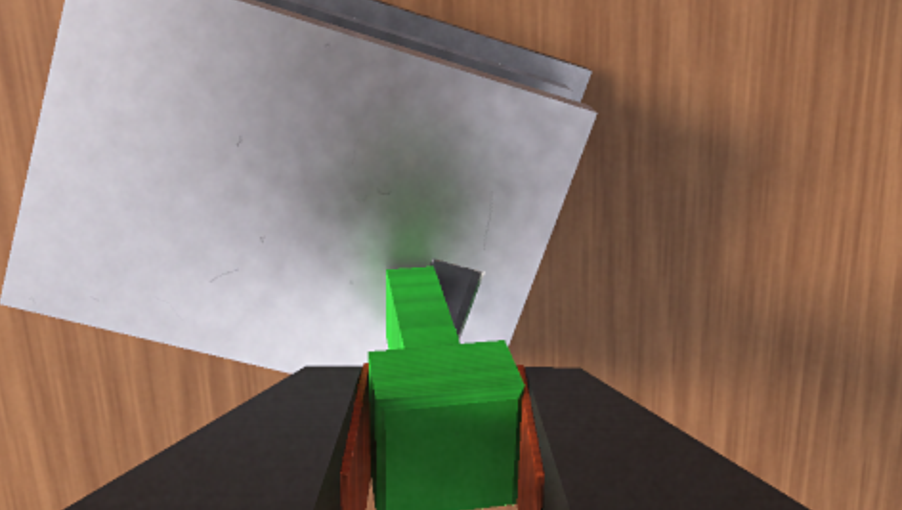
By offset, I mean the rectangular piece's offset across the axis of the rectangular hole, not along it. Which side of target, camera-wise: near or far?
Near.
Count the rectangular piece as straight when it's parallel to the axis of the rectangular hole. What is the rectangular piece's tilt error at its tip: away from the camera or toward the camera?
The tip is off by 4° toward the camera.
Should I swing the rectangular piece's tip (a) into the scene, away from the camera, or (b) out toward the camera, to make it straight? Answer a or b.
a
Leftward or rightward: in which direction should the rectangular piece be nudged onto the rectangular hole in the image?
Rightward
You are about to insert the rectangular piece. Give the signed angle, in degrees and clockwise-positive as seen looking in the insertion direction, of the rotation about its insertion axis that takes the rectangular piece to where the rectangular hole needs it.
+18°
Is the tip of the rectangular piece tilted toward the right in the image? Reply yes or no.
no
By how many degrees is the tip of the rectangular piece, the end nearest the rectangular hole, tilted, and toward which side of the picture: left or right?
5° to the left
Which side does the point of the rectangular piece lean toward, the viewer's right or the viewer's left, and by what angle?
The viewer's left, 5°
